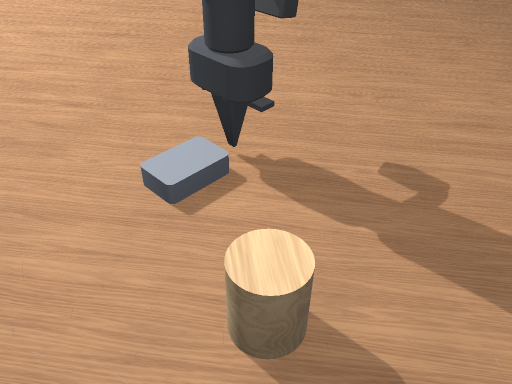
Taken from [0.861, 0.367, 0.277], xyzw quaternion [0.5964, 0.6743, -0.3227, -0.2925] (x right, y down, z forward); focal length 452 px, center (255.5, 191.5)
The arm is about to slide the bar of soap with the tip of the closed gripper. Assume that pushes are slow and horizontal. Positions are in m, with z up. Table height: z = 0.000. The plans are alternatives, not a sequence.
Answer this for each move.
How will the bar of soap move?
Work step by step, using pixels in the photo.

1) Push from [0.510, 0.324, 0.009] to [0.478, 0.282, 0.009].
Center of mass: [186, 168]
Path: [251, 181] to [216, 160]
Looking along the push, its line passes 0.033 m right of the center of mass.
Pushing on the right turns it counterclockwise.
Answer: It slides, and turns counterclockwise by about 20° (seen from above).

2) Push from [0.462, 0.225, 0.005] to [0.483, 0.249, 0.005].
Center of mass: [186, 168]
Path: [167, 151] to [184, 163]
Looking along the push, its line passes 0.008 m left of the center of mass.
Pushing on the left turns it clockwise.
Answer: It slides, and turns clockwise by about 5° (seen from above).
